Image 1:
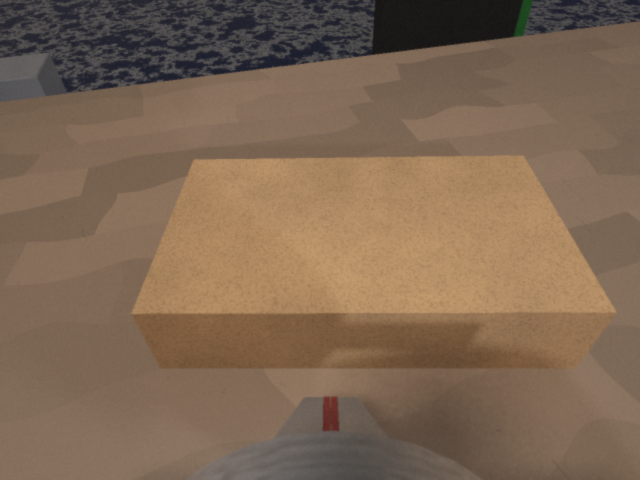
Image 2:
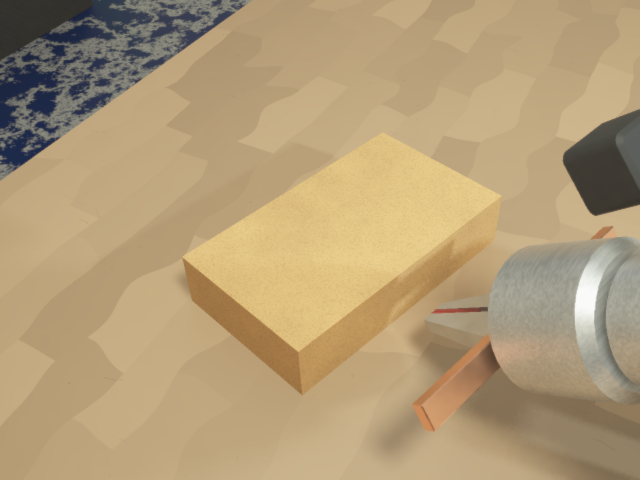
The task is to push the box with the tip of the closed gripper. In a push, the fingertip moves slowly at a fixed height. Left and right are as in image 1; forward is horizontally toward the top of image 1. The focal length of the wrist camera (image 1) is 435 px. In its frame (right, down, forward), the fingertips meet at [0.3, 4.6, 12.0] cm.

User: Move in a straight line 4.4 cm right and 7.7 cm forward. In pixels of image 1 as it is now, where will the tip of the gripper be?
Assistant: [437, 219]

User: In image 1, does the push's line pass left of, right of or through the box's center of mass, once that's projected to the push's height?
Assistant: Right of it

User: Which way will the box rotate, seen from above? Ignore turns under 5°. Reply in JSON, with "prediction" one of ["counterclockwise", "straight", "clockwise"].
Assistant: {"prediction": "counterclockwise"}
